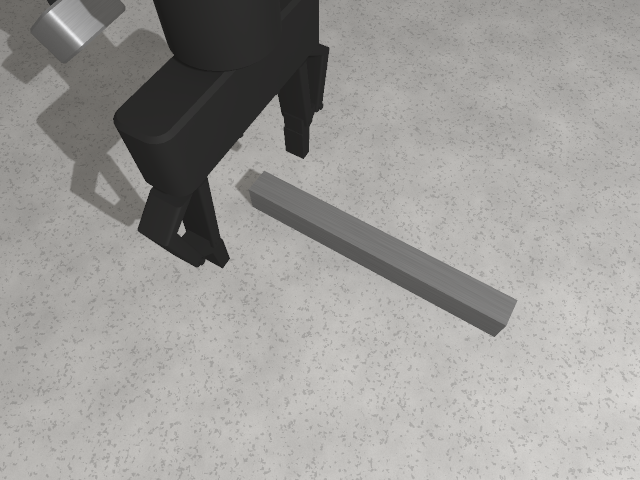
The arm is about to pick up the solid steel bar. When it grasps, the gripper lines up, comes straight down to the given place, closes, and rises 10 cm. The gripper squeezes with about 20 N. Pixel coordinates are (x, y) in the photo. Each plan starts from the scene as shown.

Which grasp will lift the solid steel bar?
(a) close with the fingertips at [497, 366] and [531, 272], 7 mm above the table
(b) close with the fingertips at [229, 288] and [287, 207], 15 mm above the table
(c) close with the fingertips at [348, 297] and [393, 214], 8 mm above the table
(c)

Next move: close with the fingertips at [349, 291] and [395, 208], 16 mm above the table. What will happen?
It's held firmly, and lifts cleanly.
